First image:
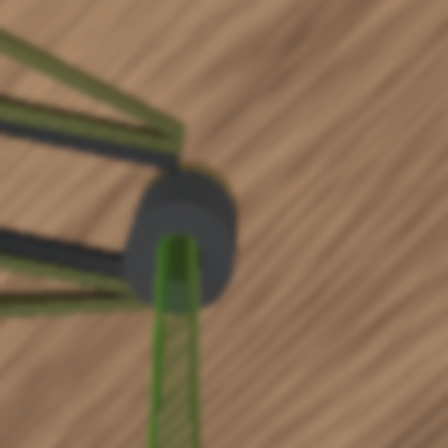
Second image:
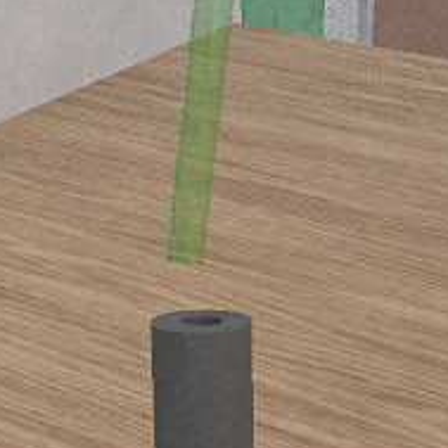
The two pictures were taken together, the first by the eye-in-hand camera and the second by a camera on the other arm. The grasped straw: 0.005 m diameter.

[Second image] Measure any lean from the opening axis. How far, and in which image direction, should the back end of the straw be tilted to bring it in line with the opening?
8° to the left
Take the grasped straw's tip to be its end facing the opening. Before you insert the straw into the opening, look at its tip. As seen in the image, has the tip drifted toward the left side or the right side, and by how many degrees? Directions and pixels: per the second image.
The left side, 8 degrees
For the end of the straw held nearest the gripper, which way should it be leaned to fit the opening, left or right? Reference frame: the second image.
left
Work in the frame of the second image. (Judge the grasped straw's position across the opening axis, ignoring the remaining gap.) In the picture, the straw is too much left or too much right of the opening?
Too much left
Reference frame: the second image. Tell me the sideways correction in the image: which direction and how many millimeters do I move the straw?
Right, 2.1 mm
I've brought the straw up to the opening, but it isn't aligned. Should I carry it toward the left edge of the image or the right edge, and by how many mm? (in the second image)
The right edge, 2.1 mm
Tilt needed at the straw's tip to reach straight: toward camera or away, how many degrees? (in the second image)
Away, 3°
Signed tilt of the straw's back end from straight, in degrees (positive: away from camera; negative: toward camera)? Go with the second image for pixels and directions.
+3°
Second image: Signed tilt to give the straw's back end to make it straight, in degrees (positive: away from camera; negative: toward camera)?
-3°
